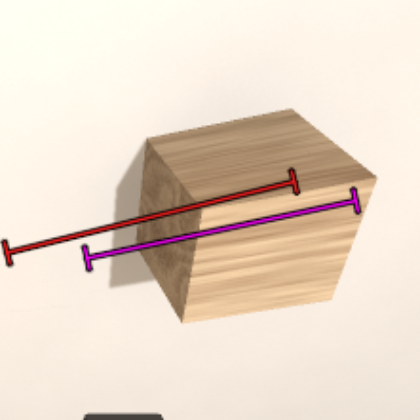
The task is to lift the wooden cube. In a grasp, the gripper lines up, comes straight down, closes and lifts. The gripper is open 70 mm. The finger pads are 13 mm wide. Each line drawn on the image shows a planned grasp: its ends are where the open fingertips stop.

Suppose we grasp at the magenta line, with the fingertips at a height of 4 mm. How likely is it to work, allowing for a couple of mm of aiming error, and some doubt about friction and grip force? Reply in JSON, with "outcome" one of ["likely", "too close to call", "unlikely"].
{"outcome": "likely"}
